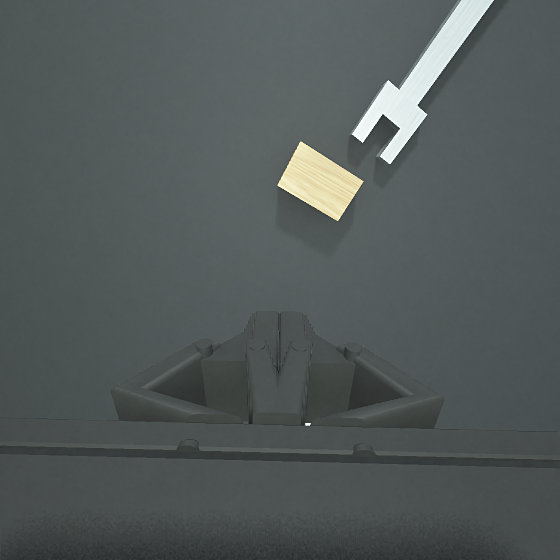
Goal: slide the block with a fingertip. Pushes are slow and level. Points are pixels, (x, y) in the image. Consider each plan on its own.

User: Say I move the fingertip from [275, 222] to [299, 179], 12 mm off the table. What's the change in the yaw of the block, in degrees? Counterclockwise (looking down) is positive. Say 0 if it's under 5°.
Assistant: -37

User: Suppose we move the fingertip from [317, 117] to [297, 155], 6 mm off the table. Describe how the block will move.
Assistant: It slides, and turns counterclockwise by about 30° (seen from above).

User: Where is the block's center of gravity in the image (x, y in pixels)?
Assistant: [318, 182]

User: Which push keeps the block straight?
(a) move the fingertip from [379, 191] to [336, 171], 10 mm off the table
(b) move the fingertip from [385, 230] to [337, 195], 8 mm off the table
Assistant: (b)
